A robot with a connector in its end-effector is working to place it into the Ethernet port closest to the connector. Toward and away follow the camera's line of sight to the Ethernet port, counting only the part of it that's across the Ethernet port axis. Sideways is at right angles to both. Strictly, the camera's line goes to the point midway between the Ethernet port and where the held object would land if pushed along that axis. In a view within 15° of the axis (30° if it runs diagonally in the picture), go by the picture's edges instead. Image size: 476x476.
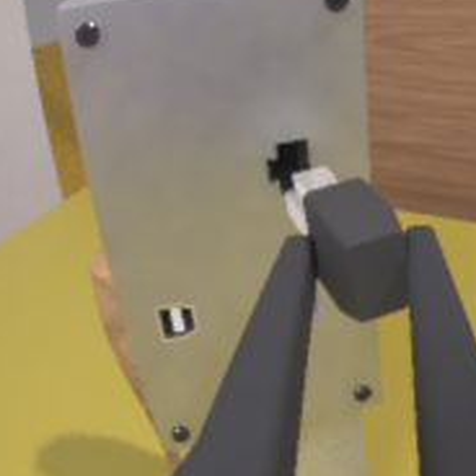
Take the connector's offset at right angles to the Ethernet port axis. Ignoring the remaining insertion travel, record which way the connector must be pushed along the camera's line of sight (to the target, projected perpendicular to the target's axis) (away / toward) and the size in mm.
Toward, 3.7 mm

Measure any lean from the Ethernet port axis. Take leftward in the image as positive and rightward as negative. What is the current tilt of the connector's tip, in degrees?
5°

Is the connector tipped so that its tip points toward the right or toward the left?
Its tip points toward the left.

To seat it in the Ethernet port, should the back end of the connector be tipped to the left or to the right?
left

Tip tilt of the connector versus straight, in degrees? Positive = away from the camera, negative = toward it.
-2°
